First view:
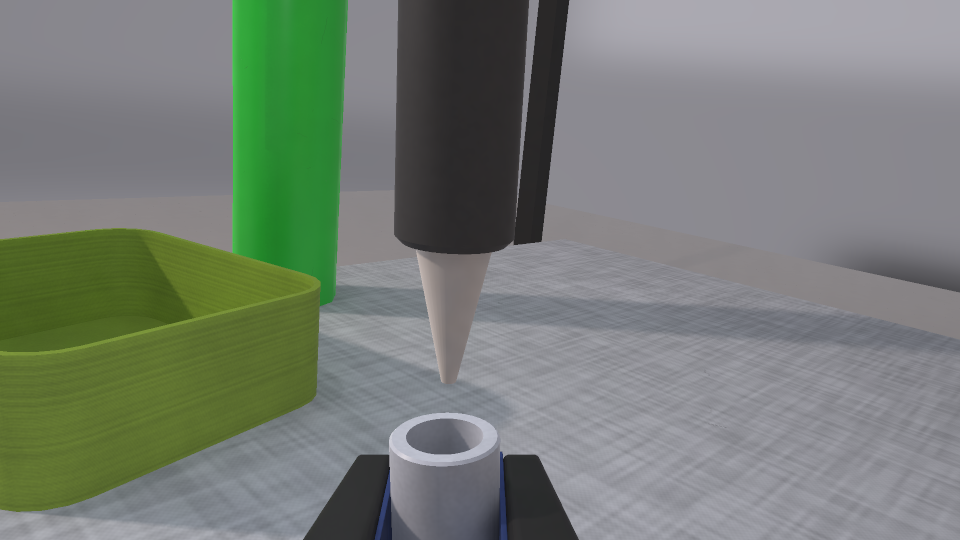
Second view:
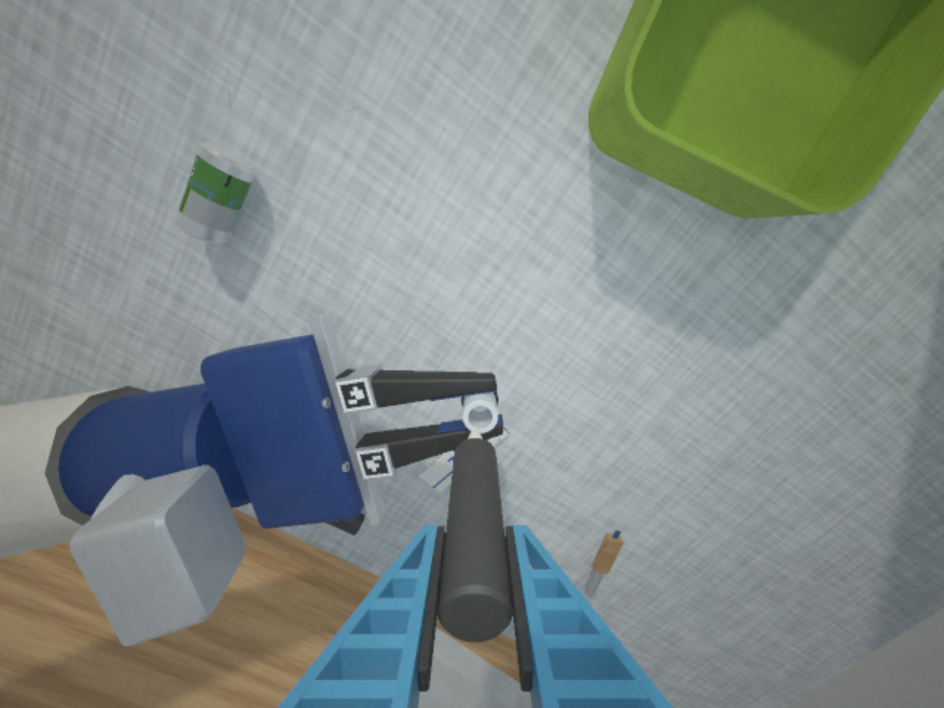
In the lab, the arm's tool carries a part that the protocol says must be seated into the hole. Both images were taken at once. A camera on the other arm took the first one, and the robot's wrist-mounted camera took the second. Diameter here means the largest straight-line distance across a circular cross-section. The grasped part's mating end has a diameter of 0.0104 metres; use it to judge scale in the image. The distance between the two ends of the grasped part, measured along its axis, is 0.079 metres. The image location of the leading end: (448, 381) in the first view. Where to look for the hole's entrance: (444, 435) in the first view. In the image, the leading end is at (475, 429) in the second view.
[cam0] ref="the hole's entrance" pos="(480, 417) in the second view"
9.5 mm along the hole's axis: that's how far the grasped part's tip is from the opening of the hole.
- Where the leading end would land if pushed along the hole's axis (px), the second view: (475, 419)
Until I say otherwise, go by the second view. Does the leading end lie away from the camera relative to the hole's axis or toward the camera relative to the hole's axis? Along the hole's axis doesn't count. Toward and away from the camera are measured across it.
Away
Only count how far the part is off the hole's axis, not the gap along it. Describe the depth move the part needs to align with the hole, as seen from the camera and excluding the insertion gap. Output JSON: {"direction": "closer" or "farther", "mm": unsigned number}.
{"direction": "closer", "mm": 1.2}
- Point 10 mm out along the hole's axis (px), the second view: (480, 427)
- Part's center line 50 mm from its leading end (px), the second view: (475, 515)
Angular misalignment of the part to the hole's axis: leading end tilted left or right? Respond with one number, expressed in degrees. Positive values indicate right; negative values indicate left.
0
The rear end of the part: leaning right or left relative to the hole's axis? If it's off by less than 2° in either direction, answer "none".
none
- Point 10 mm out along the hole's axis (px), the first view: (443, 370)
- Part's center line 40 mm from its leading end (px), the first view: (460, 79)
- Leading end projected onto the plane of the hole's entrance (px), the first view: (449, 443)
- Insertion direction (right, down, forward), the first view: [0.00, 0.97, 0.23]
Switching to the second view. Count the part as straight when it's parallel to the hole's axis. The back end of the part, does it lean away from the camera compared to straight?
Yes
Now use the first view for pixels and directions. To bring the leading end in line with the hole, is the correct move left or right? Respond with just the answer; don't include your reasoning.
Left
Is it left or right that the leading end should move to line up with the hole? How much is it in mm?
Left, 0.6 mm
